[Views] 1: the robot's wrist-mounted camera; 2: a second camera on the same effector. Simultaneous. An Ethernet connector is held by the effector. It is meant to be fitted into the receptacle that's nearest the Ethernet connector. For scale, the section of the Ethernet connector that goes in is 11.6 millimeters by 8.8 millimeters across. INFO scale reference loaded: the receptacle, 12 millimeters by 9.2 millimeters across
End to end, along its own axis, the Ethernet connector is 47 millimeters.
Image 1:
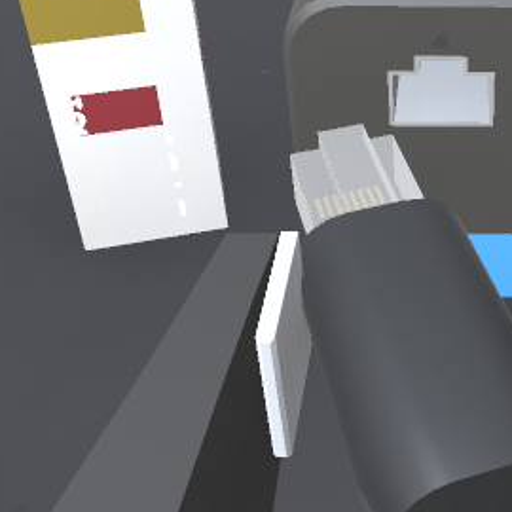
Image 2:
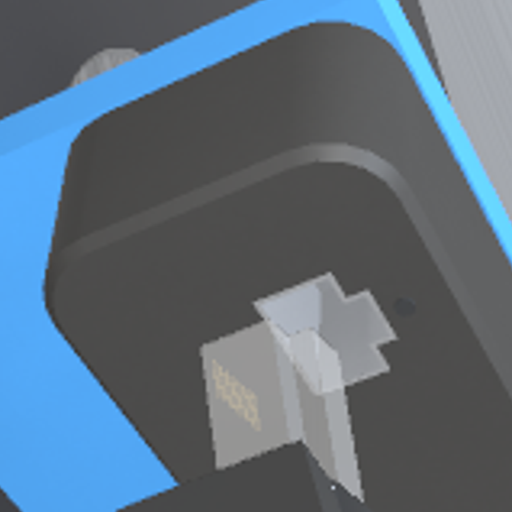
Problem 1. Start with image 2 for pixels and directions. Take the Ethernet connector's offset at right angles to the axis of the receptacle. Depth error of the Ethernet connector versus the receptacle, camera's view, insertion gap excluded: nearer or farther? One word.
nearer
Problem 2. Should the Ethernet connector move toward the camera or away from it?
away
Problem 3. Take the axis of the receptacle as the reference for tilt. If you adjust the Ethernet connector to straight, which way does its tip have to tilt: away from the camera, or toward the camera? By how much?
Away from the camera, 17.0 degrees
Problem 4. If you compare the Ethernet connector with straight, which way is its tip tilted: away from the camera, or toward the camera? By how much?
Toward the camera, 17.0 degrees
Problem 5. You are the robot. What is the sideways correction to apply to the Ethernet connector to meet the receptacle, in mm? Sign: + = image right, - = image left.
+4.9 mm
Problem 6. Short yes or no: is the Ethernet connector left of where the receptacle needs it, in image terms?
Yes
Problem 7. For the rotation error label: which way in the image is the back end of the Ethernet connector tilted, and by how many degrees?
Right, 9.6°
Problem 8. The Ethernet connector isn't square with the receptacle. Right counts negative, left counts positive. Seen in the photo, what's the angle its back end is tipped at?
-9.6°
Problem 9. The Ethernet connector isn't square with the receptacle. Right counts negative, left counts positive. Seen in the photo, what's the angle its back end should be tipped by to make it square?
9.6°
